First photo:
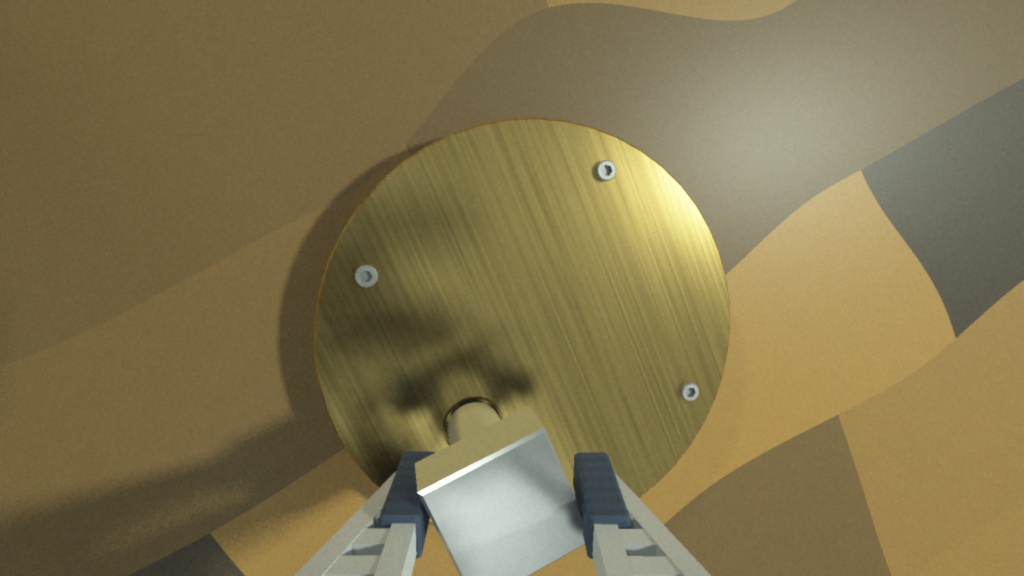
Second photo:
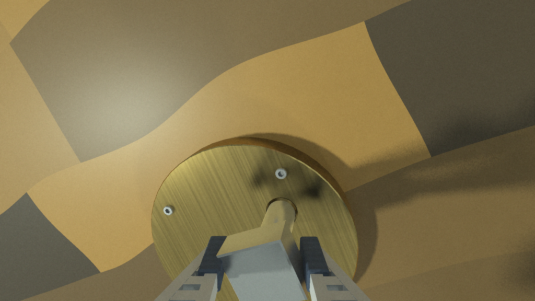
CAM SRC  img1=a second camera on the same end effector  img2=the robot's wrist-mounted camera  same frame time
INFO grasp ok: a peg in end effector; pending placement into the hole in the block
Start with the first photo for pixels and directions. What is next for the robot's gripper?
It's lined up and straight, so guide it straight in.
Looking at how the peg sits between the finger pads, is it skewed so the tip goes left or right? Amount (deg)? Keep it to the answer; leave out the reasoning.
Left, 12 degrees
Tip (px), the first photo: [474, 428]
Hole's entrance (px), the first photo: [473, 426]
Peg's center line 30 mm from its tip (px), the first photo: [502, 498]
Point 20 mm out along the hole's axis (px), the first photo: [489, 466]
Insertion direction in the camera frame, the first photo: [-0.22, -0.11, 0.97]
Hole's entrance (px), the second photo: [281, 212]
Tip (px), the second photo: [281, 213]
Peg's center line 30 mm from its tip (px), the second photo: [265, 263]
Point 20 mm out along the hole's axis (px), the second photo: [272, 241]
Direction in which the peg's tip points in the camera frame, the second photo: [0.19, -0.30, 0.94]
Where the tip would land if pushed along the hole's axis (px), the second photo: [281, 211]
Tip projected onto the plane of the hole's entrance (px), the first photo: [473, 426]
